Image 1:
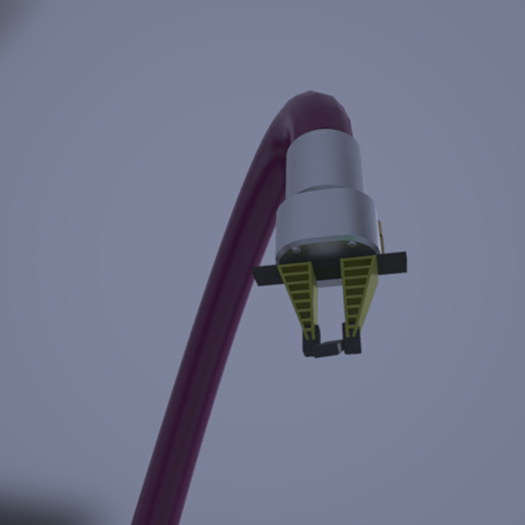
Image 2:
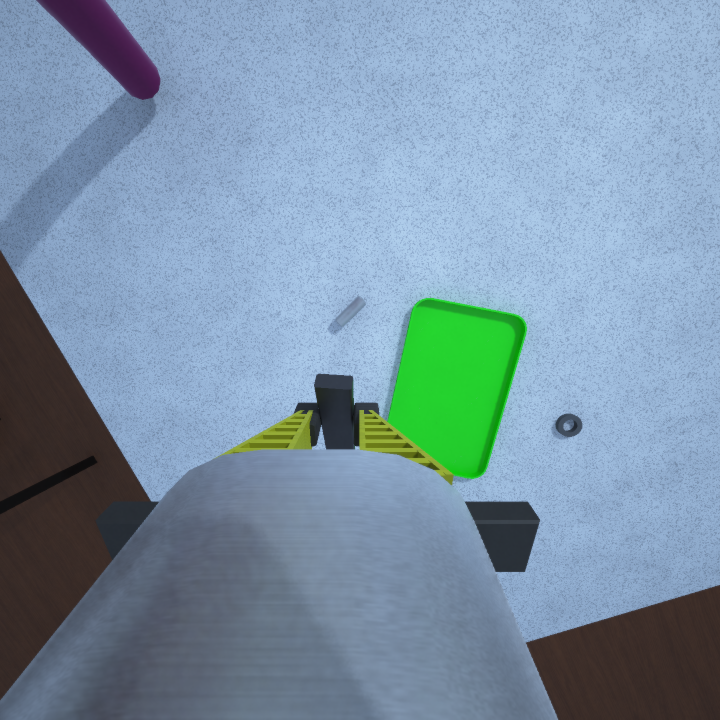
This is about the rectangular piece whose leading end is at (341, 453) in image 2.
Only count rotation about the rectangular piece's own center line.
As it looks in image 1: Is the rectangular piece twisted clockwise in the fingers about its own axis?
no

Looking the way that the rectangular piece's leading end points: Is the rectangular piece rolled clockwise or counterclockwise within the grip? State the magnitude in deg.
5° clockwise
